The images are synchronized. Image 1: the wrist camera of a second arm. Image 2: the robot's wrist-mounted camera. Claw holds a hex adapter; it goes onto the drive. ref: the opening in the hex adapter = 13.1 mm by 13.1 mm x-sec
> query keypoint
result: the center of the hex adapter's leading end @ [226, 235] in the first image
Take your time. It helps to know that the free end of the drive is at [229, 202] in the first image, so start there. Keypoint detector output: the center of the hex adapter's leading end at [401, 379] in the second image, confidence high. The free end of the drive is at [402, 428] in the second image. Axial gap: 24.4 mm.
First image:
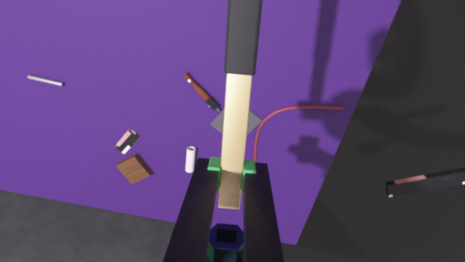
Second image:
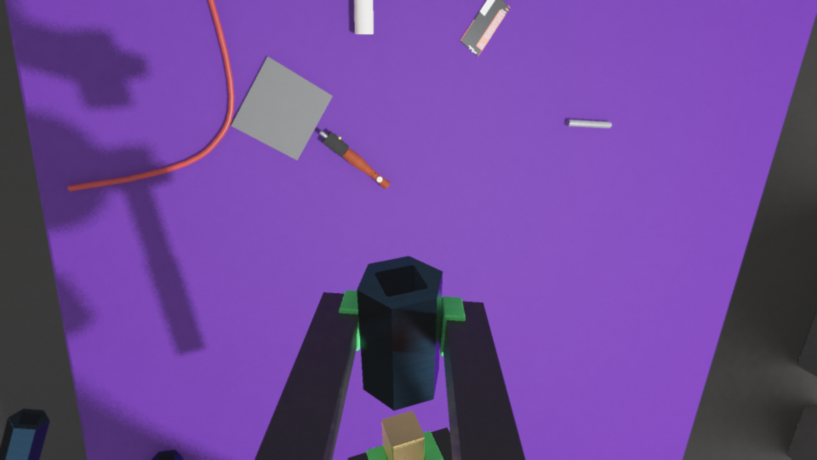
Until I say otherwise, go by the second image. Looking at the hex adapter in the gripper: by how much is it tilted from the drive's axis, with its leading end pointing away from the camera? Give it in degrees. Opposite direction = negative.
0
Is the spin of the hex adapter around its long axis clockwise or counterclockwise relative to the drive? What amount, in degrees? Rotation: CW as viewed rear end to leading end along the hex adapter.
0 degrees
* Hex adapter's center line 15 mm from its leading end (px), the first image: [225, 254]
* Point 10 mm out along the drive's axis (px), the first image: [228, 216]
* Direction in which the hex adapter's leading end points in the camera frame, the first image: [0.07, -0.94, -0.33]
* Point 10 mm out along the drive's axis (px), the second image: [402, 409]
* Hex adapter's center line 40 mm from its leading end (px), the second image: [400, 285]
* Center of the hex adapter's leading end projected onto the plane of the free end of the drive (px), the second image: [402, 427]
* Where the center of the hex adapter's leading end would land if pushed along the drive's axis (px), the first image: [229, 202]
